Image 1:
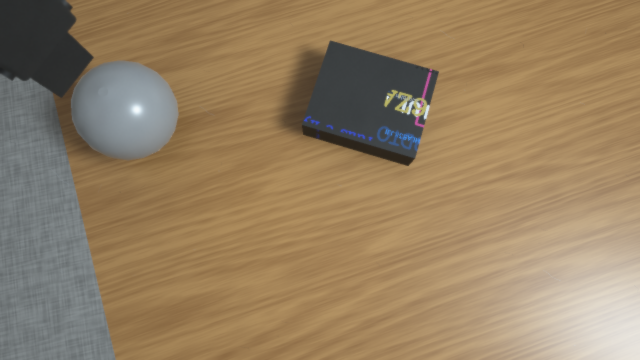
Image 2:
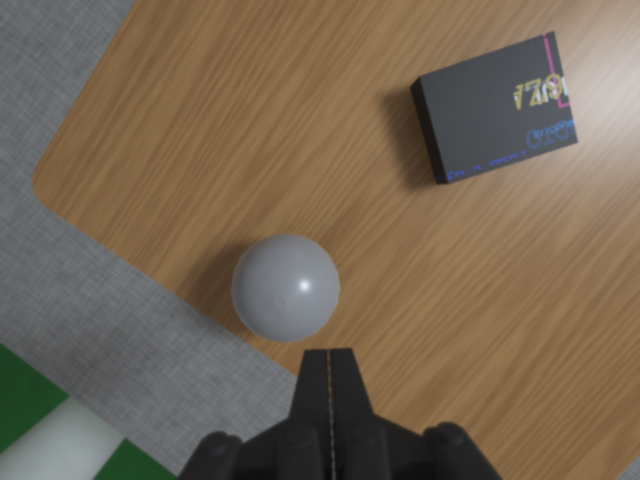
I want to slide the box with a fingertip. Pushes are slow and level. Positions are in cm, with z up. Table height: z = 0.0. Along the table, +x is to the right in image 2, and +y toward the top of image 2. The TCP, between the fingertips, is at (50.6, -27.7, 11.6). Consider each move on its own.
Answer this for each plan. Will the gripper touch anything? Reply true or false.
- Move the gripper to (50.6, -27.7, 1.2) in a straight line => true
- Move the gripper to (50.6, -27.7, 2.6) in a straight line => true
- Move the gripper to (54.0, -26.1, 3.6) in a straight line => false
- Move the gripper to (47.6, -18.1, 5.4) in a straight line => false
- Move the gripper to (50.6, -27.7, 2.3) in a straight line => true
